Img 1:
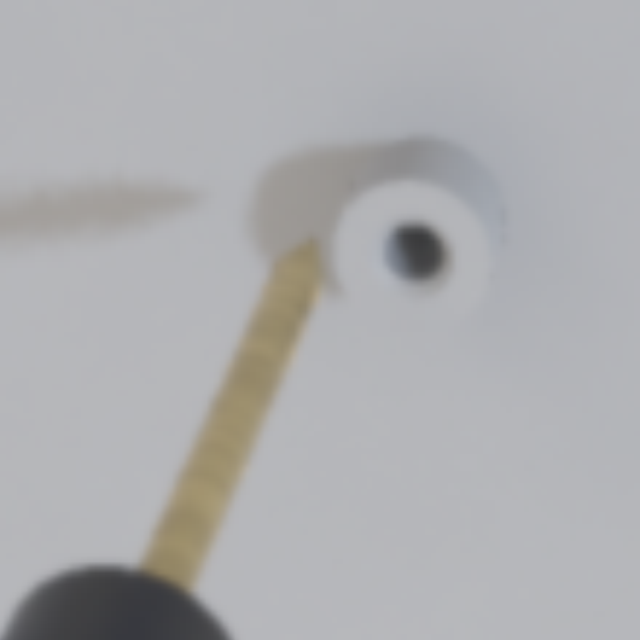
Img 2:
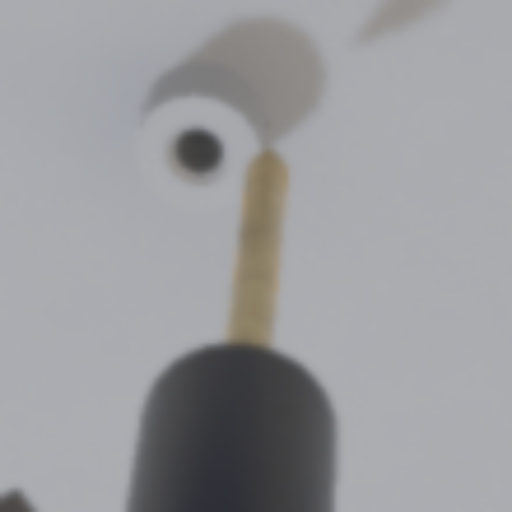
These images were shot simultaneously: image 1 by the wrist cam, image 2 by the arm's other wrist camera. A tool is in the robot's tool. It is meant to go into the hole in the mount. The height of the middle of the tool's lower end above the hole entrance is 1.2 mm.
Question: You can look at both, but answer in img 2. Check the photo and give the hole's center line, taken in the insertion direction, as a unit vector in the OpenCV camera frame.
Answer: [-0.09, -0.58, 0.81]
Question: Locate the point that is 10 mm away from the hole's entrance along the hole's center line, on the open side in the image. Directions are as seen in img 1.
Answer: (372, 381)
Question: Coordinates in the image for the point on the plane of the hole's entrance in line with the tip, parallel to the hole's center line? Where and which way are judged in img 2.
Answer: (271, 139)
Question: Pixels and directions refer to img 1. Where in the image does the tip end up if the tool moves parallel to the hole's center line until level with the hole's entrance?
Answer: (319, 226)
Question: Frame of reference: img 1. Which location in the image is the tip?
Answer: (313, 240)
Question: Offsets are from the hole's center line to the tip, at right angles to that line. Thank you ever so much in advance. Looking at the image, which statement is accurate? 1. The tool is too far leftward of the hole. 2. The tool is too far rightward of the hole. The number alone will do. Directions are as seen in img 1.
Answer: 1
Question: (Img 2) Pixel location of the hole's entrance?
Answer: (198, 154)
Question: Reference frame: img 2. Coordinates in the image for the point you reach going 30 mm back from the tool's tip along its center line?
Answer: (239, 436)
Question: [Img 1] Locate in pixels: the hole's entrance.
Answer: (412, 257)
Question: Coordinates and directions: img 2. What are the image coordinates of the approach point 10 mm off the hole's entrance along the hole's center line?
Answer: (181, 249)
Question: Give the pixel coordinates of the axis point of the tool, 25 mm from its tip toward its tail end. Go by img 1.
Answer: (157, 598)
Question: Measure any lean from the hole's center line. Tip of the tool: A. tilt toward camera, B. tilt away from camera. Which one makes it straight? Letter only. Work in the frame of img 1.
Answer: B
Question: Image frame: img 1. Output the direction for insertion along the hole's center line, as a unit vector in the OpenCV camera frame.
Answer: [0.10, -0.62, 0.78]
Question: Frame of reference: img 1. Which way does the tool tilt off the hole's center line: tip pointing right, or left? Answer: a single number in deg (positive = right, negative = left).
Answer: 2
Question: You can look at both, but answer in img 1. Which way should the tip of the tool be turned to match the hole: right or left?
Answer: Left
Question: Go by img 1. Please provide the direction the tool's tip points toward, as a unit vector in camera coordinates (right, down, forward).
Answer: [0.14, -0.64, 0.75]
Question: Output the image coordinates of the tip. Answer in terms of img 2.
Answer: (269, 149)
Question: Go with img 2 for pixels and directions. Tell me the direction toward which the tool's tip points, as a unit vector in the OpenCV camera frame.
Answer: [-0.11, -0.54, 0.83]
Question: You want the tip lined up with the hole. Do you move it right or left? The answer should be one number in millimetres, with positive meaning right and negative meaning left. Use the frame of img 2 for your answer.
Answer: -3
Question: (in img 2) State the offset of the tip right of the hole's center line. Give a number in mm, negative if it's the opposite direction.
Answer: 3
